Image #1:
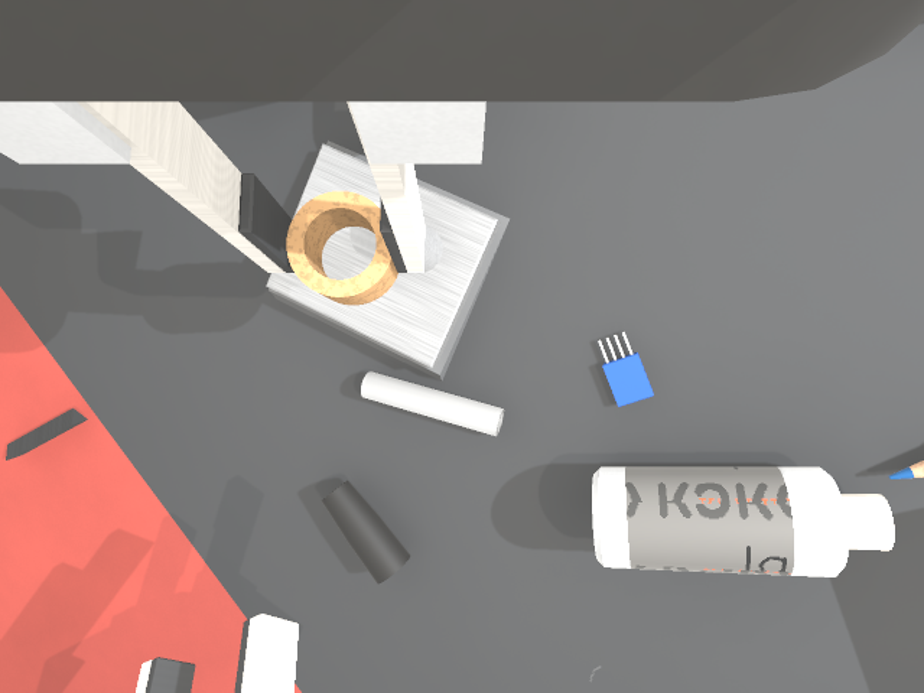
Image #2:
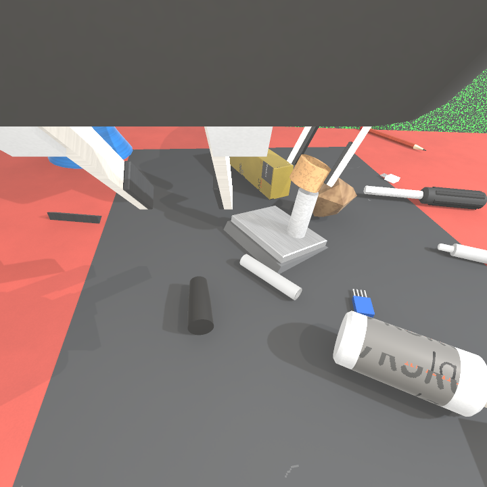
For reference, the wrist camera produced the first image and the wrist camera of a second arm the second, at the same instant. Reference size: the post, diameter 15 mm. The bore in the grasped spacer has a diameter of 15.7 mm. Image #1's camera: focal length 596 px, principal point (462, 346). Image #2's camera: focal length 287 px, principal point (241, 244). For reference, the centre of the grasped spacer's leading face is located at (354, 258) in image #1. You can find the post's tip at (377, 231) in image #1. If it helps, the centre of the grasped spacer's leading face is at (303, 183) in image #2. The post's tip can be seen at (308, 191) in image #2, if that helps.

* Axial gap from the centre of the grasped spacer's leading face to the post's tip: 6.9 mm
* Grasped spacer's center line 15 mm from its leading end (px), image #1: (341, 245)
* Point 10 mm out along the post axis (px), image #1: (362, 225)
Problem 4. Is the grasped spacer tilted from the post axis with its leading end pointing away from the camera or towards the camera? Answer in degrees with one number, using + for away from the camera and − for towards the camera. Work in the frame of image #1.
11
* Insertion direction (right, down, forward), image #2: [-0.15, 0.81, 0.56]
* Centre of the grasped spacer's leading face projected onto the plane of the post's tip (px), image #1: (364, 261)
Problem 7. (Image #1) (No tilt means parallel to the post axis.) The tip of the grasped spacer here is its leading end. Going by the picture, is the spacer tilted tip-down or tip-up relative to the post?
tip-down
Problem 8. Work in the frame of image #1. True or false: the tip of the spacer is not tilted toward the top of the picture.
True
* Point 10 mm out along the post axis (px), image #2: (312, 178)
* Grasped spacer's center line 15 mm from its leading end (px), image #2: (314, 164)
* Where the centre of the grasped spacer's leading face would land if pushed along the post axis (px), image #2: (301, 192)
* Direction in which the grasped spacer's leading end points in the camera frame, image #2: [-0.38, 0.74, 0.55]
